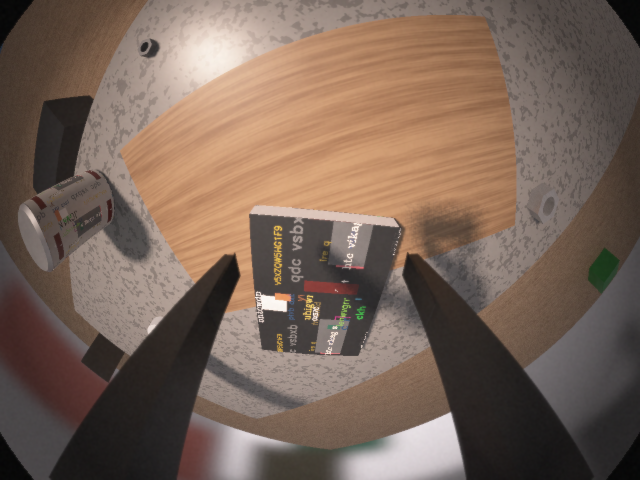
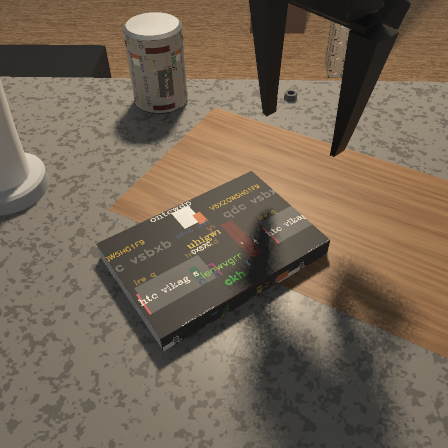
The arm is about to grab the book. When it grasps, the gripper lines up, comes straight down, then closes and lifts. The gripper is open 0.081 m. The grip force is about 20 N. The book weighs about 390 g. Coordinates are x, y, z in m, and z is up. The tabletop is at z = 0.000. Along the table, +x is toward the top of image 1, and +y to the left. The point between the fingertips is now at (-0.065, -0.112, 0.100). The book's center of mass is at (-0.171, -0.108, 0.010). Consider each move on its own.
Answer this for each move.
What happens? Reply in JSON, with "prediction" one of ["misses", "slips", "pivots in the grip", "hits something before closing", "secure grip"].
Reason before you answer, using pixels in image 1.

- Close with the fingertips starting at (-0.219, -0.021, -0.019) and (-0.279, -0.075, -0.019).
Open fingertips: (251, 307) and (295, 336)
Their height above the table: -0.019 m
Way in: a finger hits the table at (244, 319).
Answer: {"prediction": "hits something before closing"}

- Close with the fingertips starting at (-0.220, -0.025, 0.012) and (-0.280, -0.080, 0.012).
Open fingertips: (249, 325) and (296, 354)
Their height above the table: 0.012 m
Way in: clear.
The fingers overlap it by 0.009 m from their tips.
They meet a corner or a slope.
That's too steep for friction to hold.
Answer: {"prediction": "slips"}
